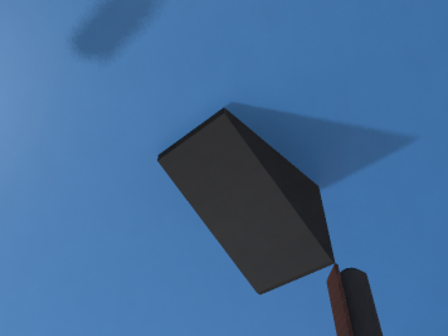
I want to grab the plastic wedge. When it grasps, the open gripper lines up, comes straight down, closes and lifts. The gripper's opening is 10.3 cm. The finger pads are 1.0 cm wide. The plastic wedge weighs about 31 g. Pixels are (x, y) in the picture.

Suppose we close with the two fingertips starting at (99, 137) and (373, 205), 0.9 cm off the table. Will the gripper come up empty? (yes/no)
yes
